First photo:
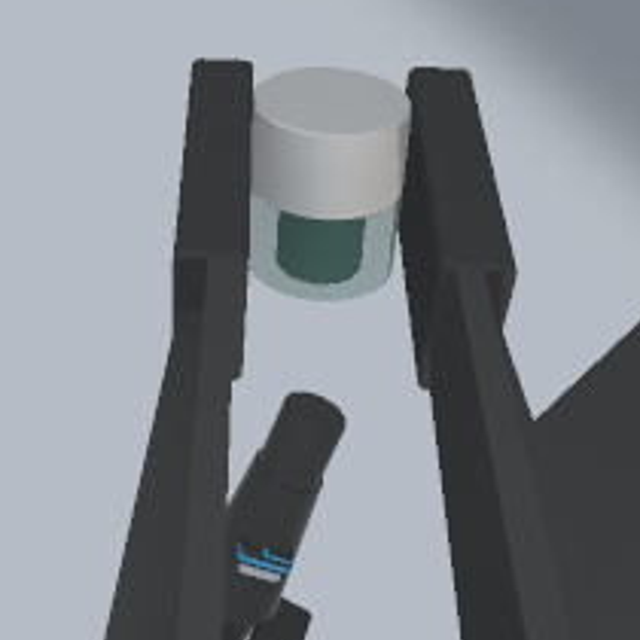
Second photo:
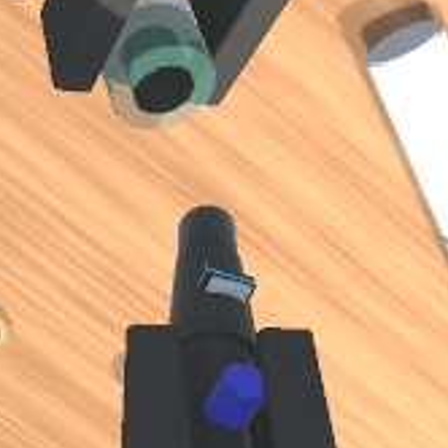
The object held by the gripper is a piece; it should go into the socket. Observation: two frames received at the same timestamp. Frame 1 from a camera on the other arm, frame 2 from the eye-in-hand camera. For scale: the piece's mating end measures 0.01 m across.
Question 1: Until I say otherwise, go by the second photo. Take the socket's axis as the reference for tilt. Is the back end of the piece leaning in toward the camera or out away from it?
toward
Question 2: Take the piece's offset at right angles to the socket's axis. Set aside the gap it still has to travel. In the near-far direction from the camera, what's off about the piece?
It's too far from the camera.
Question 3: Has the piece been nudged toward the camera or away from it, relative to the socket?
Away from it
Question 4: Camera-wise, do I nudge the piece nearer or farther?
nearer
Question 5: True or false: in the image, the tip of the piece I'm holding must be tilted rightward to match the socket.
False
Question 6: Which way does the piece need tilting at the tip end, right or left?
Left
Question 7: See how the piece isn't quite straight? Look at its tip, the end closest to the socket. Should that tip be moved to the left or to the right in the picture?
Left
